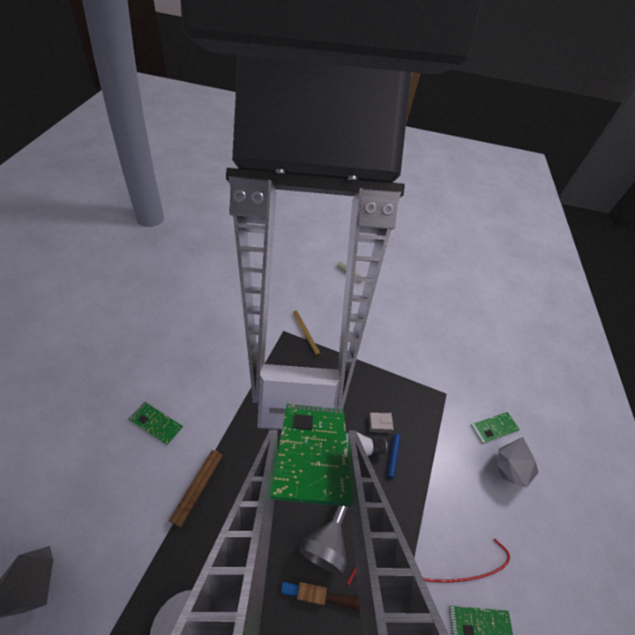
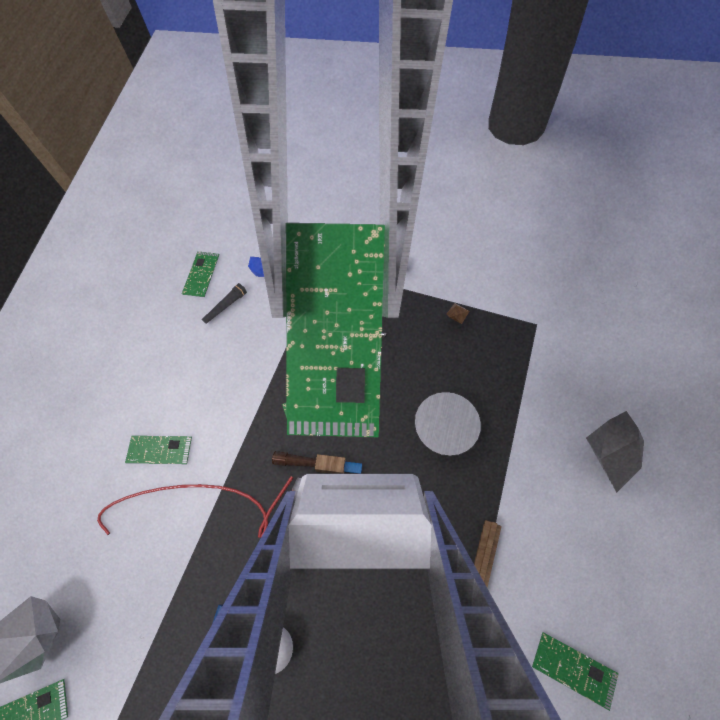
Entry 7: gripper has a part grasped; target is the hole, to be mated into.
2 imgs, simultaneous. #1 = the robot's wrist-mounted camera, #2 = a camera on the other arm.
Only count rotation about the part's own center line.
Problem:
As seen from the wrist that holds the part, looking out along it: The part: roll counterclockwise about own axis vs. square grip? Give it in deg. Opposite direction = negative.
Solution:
-5

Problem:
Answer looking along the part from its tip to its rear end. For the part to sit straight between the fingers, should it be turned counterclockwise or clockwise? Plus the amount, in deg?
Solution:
clockwise, 5°

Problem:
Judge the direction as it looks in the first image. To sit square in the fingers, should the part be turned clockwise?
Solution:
no

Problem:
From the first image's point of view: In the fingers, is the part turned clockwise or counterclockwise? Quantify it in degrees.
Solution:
clockwise, 5°
